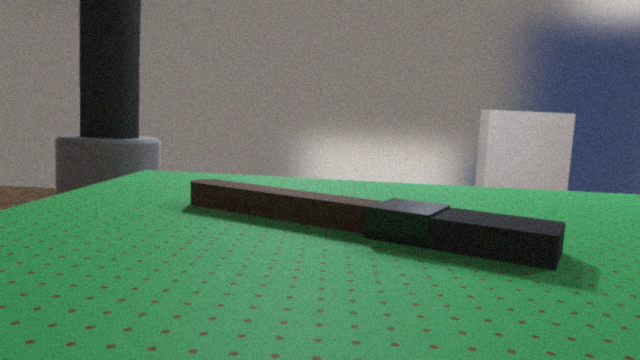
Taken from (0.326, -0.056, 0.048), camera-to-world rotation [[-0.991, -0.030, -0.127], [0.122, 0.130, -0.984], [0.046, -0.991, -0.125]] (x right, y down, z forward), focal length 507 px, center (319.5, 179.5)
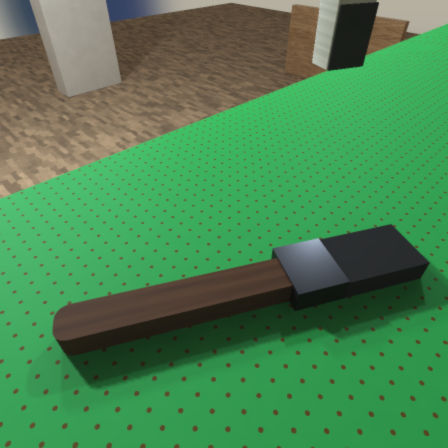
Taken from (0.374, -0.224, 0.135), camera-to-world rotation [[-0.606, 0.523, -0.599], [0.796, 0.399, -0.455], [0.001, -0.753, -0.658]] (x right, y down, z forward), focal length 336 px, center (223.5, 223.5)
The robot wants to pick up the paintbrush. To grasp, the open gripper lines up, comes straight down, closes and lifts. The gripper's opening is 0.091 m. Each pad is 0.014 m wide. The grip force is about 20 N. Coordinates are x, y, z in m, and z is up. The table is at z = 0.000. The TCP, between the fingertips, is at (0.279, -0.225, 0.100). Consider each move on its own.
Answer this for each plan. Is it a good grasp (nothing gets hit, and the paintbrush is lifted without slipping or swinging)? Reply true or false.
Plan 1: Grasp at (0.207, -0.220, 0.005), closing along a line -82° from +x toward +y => false
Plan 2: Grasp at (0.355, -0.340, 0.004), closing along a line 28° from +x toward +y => false
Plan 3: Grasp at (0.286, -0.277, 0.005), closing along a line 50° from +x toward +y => true
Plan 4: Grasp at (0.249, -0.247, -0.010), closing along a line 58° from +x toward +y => false
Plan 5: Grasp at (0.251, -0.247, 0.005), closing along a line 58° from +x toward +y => true
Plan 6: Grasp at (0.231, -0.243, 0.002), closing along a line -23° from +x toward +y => false
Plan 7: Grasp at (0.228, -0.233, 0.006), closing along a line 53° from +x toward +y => true
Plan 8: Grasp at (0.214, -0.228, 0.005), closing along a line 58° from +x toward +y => true
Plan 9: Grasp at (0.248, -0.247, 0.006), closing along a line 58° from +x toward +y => true
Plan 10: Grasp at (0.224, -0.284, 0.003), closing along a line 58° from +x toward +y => false
